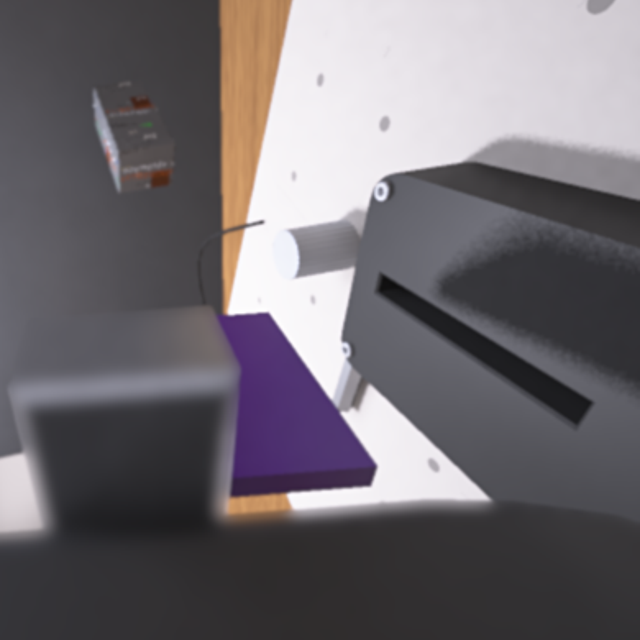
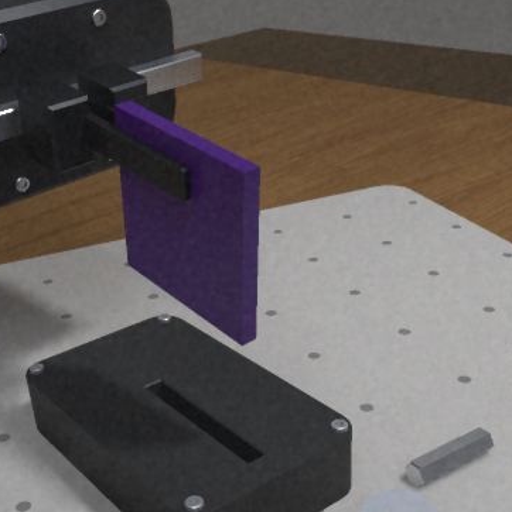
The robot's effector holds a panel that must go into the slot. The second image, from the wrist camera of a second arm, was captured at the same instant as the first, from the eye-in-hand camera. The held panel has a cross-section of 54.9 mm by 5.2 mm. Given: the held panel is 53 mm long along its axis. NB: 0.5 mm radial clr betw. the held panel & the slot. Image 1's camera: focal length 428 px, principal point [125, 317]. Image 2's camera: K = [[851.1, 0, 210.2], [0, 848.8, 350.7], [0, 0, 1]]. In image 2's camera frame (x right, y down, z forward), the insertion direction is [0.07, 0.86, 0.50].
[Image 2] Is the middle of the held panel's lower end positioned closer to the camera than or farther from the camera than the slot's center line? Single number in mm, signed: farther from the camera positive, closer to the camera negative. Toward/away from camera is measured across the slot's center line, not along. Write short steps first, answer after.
Image 2: leading end at [188, 300], slot at [201, 417]
Image 1: leading end at [309, 378], slot at [457, 334]
Let g be the gap along the axis, d the offset away from image 2's camera, and s the offset to the right in image 2
s ≈ -0.5 mm
In image 2 it looks 35.1 mm out along the axis: 0.82 g + 0.57 d = 35.1
In image 1 it looks 2.9 mm across the axis (down is positive): 0.97 d + 0.23 s = 2.9
Solving: g = 40.6 mm, d = 3.1 mm
So: 3.1
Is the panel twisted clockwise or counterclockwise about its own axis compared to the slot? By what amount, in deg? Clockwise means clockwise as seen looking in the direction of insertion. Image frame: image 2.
3° counterclockwise
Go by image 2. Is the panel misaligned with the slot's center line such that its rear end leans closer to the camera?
Yes
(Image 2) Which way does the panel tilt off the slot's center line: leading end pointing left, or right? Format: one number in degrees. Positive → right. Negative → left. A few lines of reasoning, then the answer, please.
Leading end at [188, 300]
50 mm back along its center line: [182, 142]
If it were straight, that would be at [172, 133]
The difference has a component of 8.9 px right
At about 3.79 px/mm, that's 8.9 / 3.79 = 2.3 mm
Its rear end leans asin(2.3 / 50) = 3° that way, so its leading end points left
So: -3
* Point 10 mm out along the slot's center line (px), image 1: [420, 342]
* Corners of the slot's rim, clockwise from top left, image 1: [380, 274], [590, 402], [574, 426], [375, 292]
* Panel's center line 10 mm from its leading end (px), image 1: [265, 382]
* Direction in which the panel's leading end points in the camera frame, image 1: [1.00, -0.07, 0.01]
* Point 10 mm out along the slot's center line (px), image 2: [198, 391]
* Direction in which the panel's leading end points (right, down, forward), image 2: [0.01, 0.79, 0.62]
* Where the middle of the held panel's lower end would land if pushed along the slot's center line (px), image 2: [198, 412]
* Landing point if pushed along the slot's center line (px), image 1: [465, 345]
